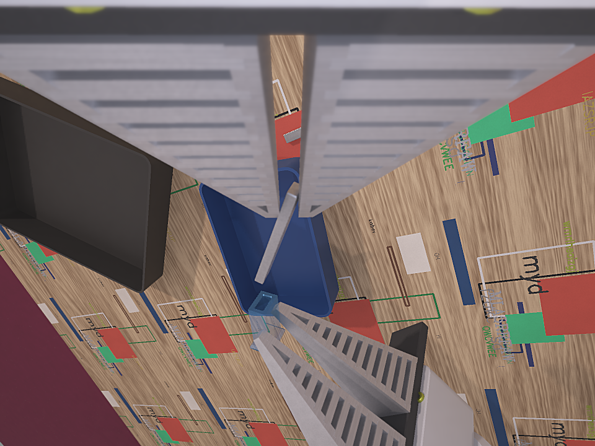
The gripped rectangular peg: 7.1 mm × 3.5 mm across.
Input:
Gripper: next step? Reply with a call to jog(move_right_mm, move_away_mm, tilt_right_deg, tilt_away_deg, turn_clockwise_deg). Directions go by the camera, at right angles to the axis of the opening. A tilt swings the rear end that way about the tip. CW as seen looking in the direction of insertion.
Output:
jog(-1.0, 2.7, -18, 13, 5)
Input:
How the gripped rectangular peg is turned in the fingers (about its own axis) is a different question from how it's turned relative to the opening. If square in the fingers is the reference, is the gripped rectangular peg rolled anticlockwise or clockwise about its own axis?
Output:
Clockwise
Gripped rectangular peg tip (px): (261, 276)
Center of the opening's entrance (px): (263, 302)
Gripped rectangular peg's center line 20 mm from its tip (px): (275, 242)
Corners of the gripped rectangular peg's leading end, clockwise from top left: (261, 268), (269, 271), (262, 284), (254, 280)
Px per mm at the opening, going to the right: 2.4
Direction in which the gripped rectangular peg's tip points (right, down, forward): [-0.30, 0.70, 0.65]
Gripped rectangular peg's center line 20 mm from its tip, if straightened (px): (256, 234)
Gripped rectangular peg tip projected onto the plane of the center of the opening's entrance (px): (265, 306)
